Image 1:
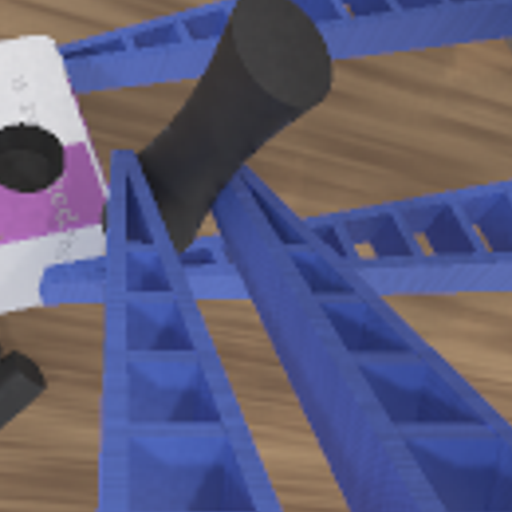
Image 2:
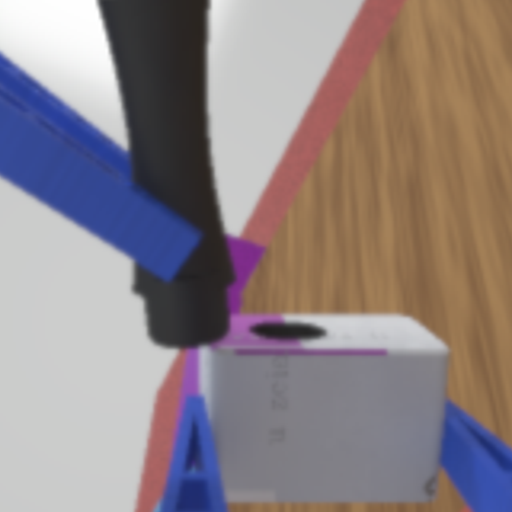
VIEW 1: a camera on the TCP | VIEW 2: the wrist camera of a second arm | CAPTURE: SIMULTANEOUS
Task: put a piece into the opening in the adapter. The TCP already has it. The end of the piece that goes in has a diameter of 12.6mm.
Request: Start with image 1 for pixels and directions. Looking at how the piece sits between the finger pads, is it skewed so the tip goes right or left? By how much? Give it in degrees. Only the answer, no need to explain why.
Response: Left, 9.1°

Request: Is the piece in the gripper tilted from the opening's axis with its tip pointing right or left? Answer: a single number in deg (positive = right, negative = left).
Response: -10.0

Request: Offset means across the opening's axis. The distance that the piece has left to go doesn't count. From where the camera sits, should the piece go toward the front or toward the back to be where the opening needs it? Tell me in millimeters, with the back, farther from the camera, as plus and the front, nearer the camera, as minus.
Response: +9.3 mm

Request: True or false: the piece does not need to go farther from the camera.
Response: False

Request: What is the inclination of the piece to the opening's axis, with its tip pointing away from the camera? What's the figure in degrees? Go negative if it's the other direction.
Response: 2.8

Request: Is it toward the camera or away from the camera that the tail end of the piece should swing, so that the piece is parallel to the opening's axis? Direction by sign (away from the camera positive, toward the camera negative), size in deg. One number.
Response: 2.8

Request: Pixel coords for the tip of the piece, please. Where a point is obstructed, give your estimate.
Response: [140, 225]

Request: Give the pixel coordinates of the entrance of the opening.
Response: [24, 157]

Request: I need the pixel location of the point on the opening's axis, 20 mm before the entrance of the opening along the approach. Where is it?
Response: [33, 81]

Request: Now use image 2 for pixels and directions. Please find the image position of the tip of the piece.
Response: [189, 333]

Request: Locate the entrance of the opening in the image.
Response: [287, 330]

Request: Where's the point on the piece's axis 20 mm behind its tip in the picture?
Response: [175, 203]

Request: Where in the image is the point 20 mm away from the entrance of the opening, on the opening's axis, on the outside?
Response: [293, 209]

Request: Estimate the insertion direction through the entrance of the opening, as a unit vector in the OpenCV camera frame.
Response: [0.00, 0.97, 0.24]

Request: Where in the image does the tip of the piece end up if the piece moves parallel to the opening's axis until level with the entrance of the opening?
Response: [189, 352]

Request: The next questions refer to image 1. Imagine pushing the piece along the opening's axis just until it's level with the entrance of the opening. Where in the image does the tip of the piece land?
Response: [137, 235]
